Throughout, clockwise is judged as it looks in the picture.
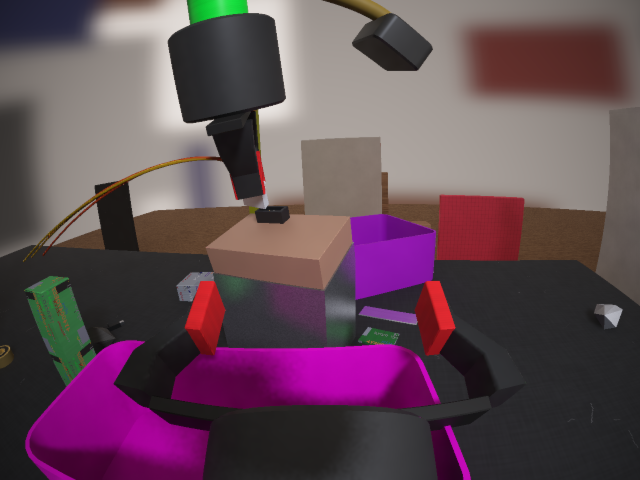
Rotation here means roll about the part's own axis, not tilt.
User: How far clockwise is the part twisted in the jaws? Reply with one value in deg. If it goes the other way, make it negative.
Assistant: 30
